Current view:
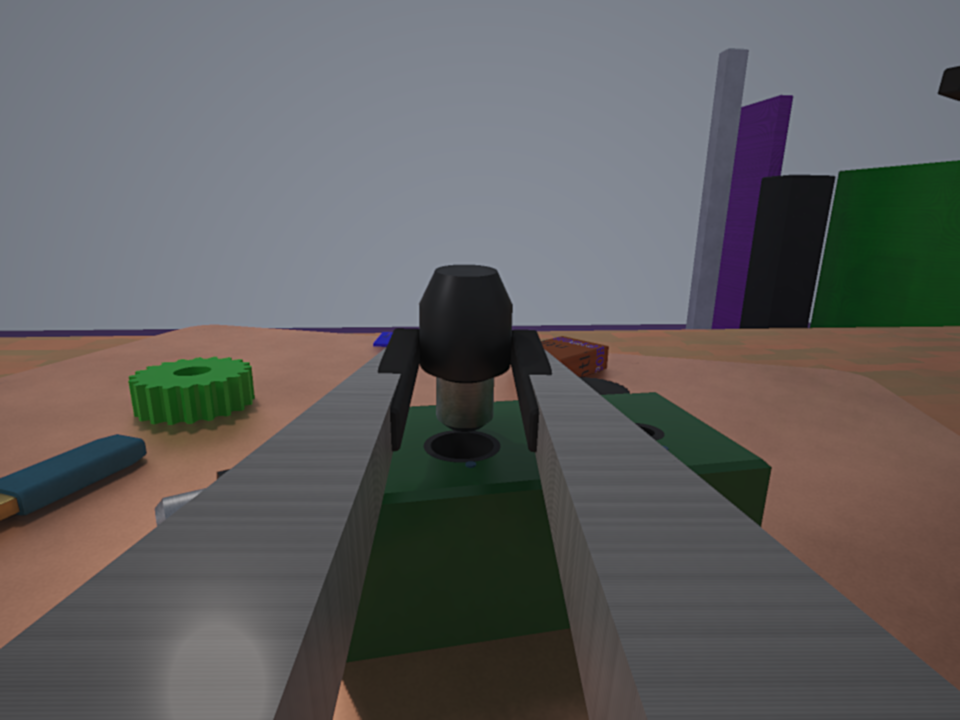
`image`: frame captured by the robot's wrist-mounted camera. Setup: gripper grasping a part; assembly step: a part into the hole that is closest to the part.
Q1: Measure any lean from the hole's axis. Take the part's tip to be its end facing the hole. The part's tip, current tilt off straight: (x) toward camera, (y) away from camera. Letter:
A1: y

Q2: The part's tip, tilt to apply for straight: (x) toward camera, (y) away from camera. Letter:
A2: x

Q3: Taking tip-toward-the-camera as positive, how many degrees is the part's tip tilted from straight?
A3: -5 degrees

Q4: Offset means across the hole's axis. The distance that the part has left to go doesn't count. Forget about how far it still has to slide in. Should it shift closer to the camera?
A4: Yes

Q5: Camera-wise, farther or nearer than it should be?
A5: Farther

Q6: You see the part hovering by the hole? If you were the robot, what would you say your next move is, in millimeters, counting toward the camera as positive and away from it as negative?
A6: +6.4 mm
